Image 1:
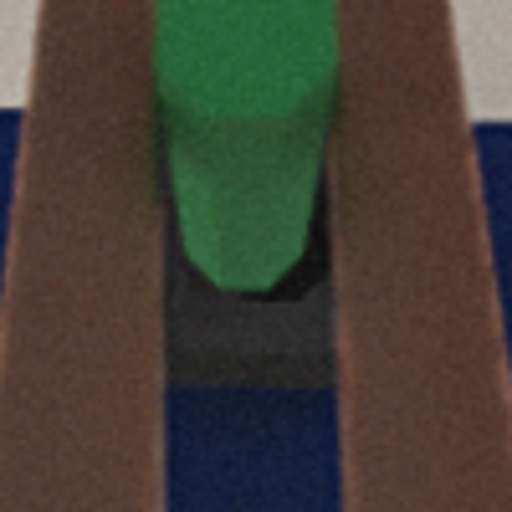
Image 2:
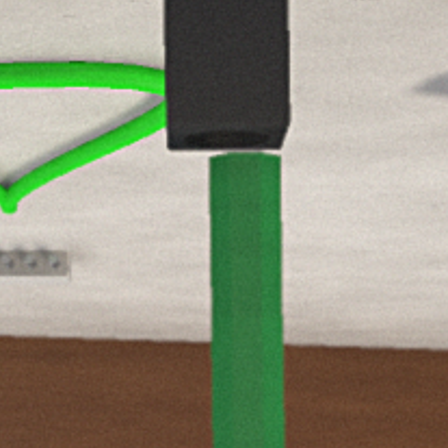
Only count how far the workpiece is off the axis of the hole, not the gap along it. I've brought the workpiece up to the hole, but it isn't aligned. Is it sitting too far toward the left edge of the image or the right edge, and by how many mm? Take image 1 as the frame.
The left edge, 2.0 mm

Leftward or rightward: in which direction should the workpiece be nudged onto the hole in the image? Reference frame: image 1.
Rightward

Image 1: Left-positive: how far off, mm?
2.0 mm
